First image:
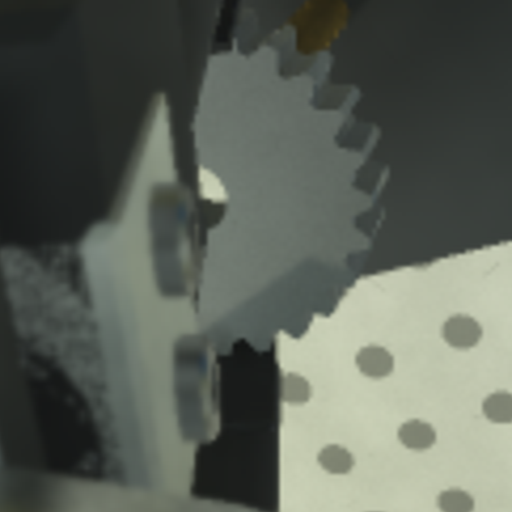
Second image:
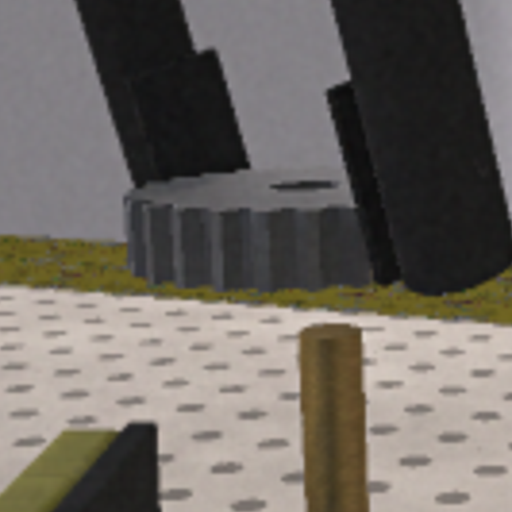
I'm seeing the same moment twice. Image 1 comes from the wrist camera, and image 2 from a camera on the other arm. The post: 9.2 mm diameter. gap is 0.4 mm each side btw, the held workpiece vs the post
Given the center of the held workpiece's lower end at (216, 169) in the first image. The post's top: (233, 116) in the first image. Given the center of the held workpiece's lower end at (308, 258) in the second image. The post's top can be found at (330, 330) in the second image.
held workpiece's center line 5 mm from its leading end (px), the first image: (205, 182)
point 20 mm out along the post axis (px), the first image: (189, 165)
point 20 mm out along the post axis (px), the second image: (324, 192)
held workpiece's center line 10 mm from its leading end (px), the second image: (305, 189)
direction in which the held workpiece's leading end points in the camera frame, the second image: [0.02, 0.99, 0.15]
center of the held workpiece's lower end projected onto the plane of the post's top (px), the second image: (311, 325)
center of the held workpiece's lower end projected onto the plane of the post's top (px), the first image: (236, 144)
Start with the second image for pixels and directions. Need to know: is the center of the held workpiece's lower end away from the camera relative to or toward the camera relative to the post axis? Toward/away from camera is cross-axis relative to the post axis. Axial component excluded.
away
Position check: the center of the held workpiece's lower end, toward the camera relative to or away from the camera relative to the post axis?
away
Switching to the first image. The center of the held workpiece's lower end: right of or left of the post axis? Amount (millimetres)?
right, 0.5 mm
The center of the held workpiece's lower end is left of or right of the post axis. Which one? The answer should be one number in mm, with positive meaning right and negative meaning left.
+0.5
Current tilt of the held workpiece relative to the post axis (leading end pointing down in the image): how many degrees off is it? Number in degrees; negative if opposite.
0
